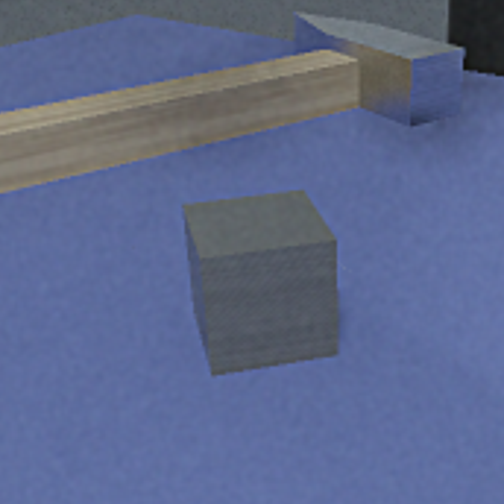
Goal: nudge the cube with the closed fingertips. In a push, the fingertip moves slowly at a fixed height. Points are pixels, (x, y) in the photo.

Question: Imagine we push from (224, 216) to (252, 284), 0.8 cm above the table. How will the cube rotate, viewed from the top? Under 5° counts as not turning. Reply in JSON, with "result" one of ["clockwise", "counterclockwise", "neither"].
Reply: {"result": "neither"}
